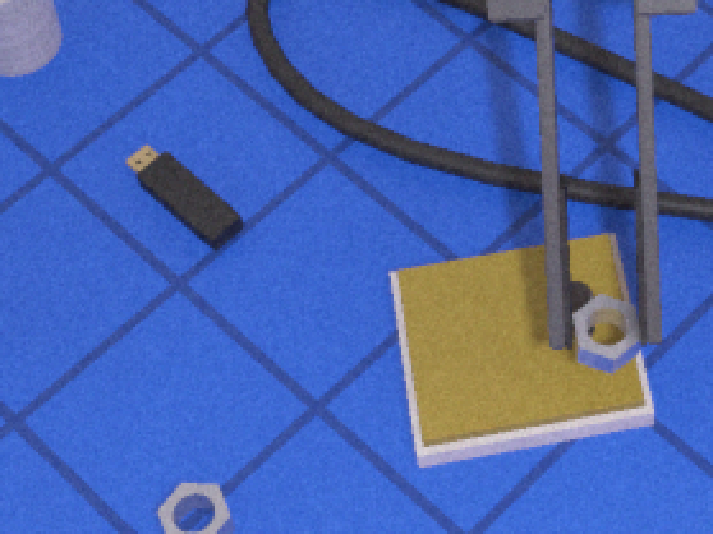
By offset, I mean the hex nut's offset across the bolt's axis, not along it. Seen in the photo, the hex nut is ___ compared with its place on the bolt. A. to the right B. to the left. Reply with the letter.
A
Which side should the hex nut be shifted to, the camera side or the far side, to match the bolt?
The far side, 14.3 mm.
